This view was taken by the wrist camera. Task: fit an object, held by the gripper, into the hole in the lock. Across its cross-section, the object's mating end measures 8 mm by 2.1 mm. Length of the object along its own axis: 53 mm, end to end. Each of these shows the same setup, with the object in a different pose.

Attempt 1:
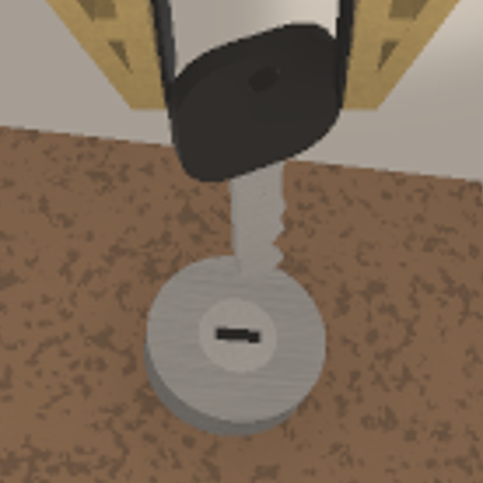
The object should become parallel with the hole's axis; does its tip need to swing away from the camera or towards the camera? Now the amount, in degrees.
Towards, 4°
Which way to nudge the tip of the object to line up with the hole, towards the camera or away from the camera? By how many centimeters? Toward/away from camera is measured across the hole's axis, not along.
Towards, 0.65 cm
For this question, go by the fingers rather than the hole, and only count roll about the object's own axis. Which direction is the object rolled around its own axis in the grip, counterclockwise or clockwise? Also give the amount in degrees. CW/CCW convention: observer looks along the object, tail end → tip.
Counterclockwise, 24°
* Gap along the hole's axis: 1.29 cm

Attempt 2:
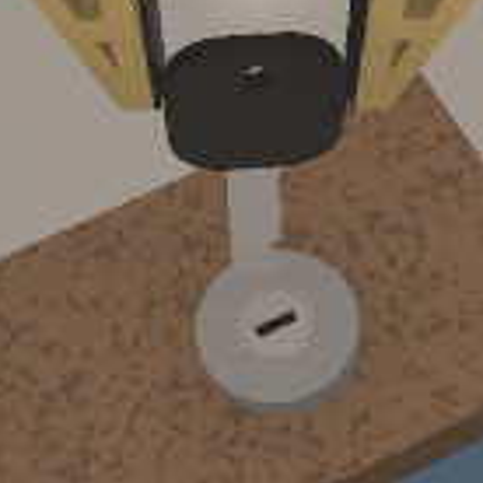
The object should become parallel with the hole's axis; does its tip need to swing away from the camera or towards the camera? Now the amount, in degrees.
0°
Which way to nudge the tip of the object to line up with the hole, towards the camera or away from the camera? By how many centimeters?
0.00 cm
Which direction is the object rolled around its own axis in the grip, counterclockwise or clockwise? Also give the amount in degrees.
Counterclockwise, 5°
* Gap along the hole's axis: 2.51 cm

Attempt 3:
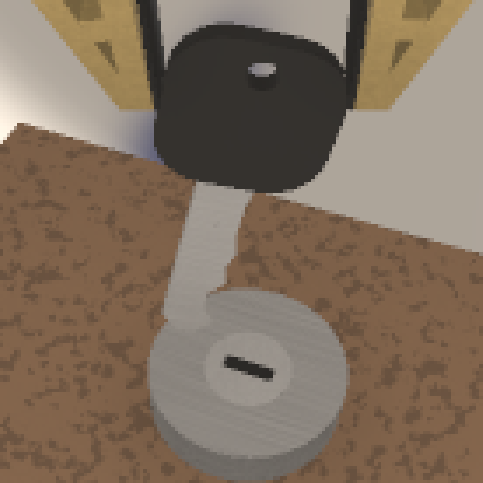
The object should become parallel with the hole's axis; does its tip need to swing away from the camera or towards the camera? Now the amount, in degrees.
Away, 3°
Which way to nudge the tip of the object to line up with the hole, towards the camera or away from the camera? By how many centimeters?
Towards, 0.41 cm
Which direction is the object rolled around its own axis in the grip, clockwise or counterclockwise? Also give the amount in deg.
Counterclockwise, 1°
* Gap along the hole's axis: 0.56 cm

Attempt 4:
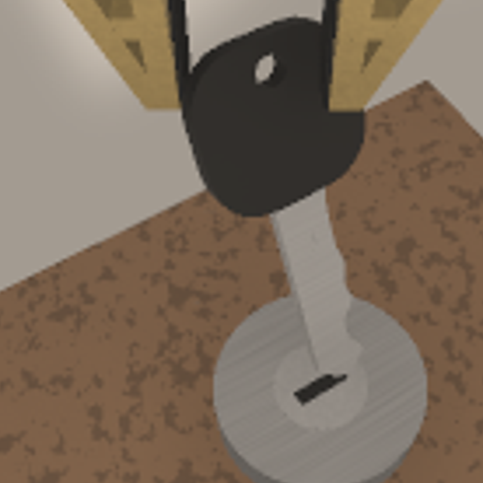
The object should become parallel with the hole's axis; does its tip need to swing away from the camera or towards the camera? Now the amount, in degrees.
Away, 21°
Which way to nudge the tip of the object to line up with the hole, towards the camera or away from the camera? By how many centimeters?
Towards, 0.28 cm
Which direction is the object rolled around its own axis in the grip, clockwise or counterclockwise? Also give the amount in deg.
Counterclockwise, 28°
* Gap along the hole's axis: 0.06 cm

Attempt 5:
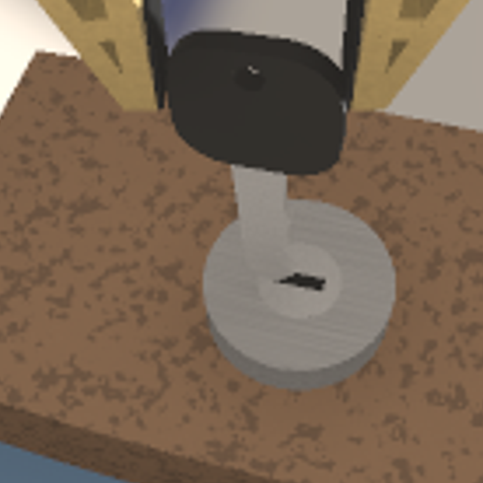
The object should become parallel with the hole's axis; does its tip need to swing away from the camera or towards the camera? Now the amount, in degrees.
0°
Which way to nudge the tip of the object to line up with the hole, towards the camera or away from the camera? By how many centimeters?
Towards, 0.10 cm
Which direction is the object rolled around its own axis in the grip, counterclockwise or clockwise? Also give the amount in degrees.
Clockwise, 15°
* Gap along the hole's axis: 0.02 cm

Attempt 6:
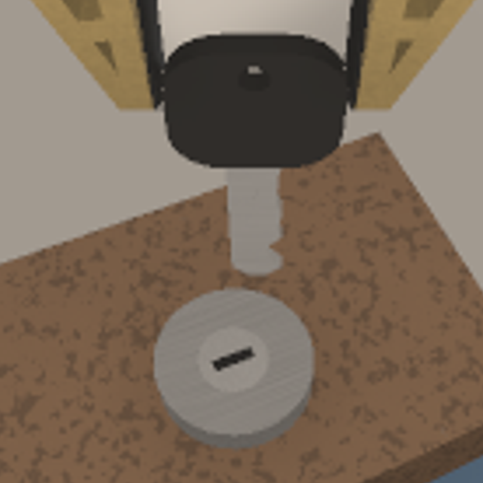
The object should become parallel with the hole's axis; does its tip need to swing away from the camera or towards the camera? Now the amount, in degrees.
Towards, 2°
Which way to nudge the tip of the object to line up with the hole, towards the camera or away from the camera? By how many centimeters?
Towards, 0.20 cm
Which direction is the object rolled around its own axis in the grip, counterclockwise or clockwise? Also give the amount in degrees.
0°
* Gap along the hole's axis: 3.14 cm
